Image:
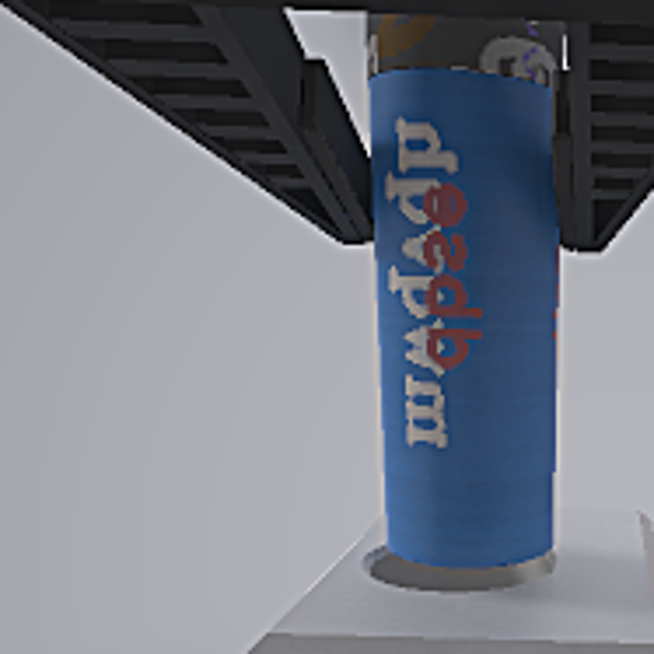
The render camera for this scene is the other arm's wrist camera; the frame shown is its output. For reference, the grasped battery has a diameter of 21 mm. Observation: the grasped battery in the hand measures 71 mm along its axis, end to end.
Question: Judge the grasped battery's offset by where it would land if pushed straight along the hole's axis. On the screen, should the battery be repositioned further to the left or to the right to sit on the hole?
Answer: It should be repositioned further to the left.
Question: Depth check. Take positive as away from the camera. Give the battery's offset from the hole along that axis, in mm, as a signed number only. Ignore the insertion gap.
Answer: -3
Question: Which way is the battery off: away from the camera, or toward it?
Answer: toward
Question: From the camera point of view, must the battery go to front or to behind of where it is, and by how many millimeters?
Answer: To behind, 3 mm
